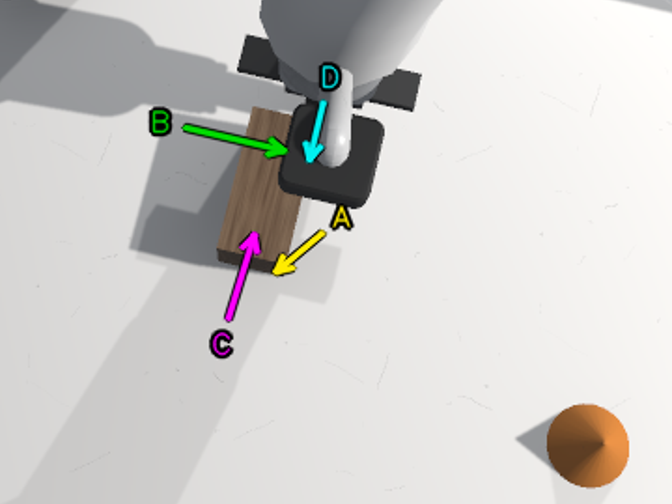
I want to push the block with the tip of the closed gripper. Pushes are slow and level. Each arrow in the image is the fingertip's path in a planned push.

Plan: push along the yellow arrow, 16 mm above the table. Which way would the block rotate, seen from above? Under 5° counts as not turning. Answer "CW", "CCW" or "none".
CW
